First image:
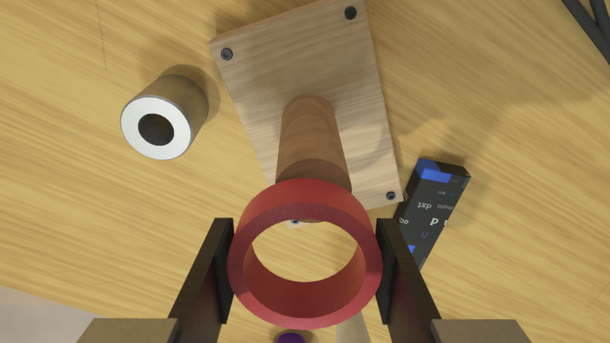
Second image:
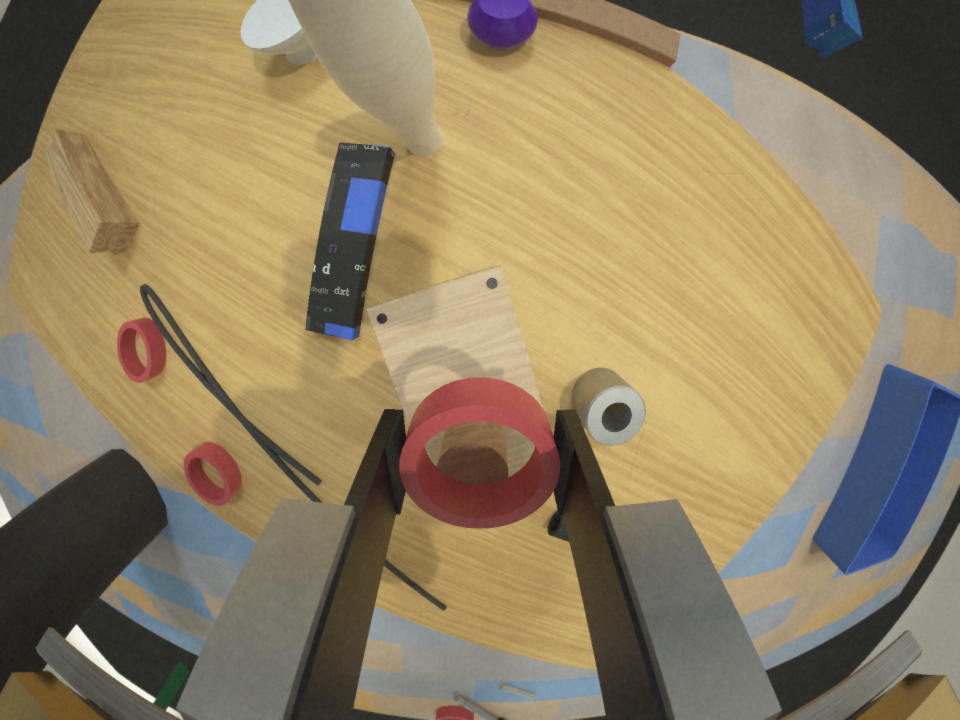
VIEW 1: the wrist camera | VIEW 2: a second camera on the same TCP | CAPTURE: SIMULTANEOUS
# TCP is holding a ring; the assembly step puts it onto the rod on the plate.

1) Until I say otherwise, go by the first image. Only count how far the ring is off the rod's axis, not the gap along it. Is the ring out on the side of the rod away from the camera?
Yes
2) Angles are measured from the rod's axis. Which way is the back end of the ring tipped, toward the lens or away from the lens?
Toward the lens
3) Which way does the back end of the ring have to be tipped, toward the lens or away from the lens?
Away from the lens
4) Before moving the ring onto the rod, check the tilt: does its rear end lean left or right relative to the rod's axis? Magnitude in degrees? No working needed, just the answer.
1° left
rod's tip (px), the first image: (313, 192)
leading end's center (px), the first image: (304, 239)
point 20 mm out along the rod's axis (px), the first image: (316, 243)
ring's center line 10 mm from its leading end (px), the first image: (304, 261)
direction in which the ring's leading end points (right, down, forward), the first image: [0.00, -0.38, 0.92]
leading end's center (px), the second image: (479, 441)
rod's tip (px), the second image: (472, 475)
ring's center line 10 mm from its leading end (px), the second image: (479, 465)
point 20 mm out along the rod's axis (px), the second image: (468, 517)
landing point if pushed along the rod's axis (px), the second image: (480, 434)
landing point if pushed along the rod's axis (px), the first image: (304, 230)
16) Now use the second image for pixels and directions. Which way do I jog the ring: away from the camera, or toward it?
away
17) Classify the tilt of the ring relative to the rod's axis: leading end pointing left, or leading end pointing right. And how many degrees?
1° left
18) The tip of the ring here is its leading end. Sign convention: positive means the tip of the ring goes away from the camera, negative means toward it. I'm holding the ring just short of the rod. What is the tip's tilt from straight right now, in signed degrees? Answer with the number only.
-8
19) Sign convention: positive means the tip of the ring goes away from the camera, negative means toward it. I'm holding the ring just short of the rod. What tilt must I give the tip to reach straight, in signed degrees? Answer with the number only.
8
